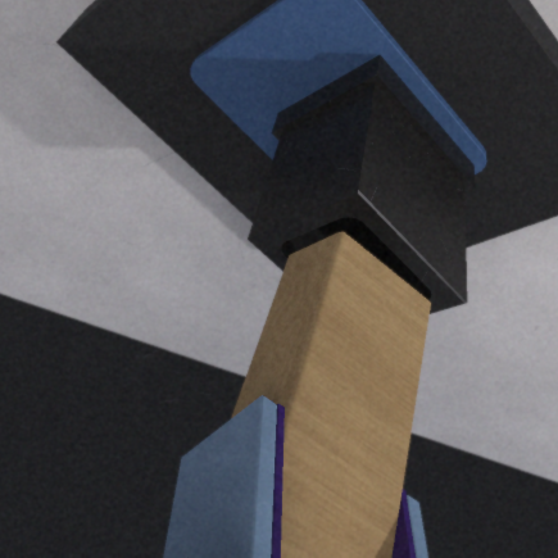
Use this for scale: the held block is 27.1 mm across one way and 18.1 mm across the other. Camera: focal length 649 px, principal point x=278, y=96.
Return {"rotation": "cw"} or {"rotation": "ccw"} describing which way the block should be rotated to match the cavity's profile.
{"rotation": "cw"}
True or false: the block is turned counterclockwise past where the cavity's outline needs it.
True
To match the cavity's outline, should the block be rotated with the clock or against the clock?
with
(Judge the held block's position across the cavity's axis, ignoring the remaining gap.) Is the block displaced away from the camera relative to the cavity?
No
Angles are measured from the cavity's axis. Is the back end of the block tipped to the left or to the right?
left
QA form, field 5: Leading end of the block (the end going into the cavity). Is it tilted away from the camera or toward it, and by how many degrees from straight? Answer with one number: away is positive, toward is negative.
-4°
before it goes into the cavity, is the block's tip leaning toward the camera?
yes
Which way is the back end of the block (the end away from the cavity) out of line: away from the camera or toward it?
Away from the camera
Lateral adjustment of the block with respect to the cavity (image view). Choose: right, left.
Left
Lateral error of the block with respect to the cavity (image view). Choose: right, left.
Right
